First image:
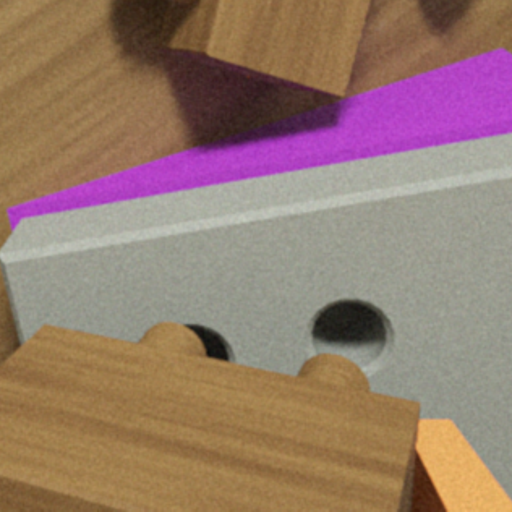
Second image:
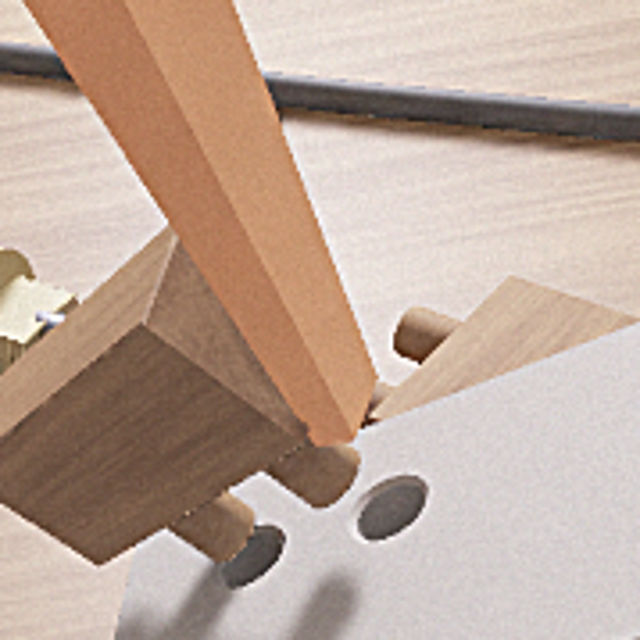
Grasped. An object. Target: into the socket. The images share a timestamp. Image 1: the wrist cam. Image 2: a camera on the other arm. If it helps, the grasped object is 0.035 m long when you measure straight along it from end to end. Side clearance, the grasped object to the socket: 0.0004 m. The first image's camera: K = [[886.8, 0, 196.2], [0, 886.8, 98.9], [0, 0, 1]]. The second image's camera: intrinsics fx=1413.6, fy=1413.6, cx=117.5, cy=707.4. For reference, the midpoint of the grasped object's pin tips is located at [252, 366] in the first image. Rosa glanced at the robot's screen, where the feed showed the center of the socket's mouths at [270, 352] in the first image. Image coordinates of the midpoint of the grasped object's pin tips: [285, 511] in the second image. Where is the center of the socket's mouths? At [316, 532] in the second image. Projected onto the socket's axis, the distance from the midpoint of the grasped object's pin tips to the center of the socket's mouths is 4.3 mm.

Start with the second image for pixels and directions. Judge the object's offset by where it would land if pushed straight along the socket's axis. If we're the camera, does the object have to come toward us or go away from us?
toward us

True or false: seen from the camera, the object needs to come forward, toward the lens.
True

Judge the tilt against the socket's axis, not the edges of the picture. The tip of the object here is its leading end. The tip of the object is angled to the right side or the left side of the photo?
It is angled to the right side.

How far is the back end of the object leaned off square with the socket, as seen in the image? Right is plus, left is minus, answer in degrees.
-16°

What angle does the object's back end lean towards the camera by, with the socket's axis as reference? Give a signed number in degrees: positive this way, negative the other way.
-8

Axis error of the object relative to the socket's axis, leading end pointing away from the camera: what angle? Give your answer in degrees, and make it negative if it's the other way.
-8

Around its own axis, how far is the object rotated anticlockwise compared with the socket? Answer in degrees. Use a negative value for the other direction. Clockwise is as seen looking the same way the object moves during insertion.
-12

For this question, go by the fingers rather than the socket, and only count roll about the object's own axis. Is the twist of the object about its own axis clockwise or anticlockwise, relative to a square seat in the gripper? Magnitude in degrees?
Anticlockwise, 1 degree
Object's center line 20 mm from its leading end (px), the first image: [192, 476]
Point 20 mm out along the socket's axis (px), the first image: [275, 450]
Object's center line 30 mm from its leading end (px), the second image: [94, 374]
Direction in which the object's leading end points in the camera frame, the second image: [0.79, 0.47, 0.39]
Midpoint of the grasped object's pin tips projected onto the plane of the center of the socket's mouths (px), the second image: [302, 533]
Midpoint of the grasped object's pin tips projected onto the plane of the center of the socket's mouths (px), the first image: [252, 348]
